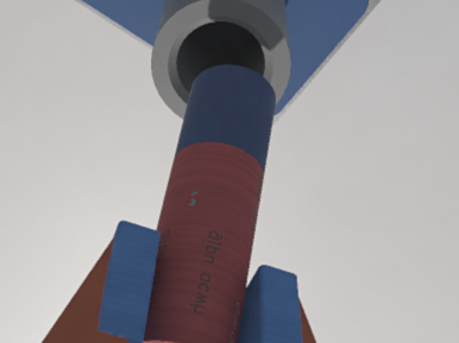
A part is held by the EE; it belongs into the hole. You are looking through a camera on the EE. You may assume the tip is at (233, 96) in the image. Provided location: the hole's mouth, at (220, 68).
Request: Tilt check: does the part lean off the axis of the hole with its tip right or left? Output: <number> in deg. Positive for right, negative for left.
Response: 6.3
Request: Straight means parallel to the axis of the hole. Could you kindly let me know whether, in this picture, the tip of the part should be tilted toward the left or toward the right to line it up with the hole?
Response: The tip should be tilted toward the left.
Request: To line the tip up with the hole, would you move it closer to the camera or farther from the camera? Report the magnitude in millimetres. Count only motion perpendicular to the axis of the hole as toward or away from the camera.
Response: 1.0 mm closer
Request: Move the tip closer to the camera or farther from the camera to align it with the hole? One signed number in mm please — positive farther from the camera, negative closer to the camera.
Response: -1.0
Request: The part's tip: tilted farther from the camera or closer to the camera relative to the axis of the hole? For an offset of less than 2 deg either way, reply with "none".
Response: Closer
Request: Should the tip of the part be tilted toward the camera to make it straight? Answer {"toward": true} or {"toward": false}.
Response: {"toward": false}
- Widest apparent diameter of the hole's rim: 90 px
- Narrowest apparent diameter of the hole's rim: 84 px
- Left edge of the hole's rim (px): (175, 66)
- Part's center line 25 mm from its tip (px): (216, 178)
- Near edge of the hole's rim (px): (222, 24)
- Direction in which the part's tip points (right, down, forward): [0.18, -0.87, 0.46]
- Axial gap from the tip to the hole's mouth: 12.4 mm
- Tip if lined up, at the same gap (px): (218, 91)
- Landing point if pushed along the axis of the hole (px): (234, 73)
